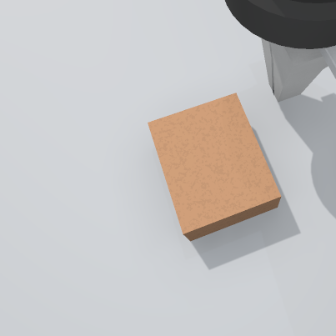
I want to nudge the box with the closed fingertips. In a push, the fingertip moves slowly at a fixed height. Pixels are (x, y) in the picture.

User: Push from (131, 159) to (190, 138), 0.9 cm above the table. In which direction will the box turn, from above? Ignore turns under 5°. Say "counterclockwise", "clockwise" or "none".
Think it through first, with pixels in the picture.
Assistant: In the picture, it goes mostly right.
The center of mass is at (213, 165).
The push's line passes above the center of mass.
Pushing right, above the center of mass, turns it clockwise.
Answer: clockwise
